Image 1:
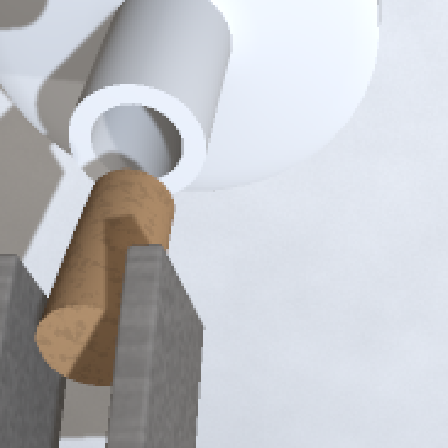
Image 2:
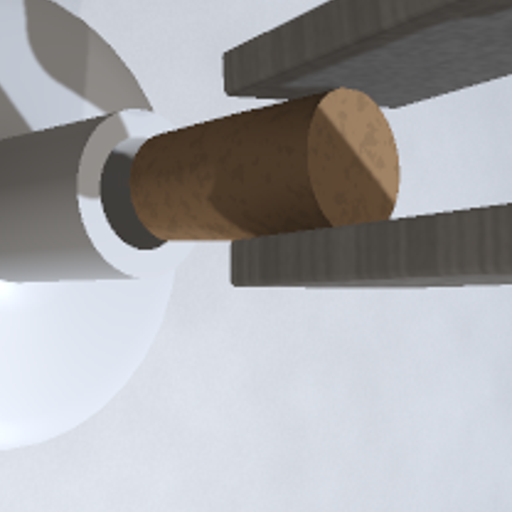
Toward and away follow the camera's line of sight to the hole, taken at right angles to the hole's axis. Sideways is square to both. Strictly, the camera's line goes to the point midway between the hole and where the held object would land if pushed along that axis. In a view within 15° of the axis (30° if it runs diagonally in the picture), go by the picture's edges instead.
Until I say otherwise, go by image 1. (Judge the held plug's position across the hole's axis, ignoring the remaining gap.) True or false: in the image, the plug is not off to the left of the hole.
True
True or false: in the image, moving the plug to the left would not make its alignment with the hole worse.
True
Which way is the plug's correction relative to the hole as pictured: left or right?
Left
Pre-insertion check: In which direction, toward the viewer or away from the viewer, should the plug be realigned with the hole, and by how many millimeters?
Toward the viewer, 3.0 mm
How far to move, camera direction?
3.0 mm toward the camera.
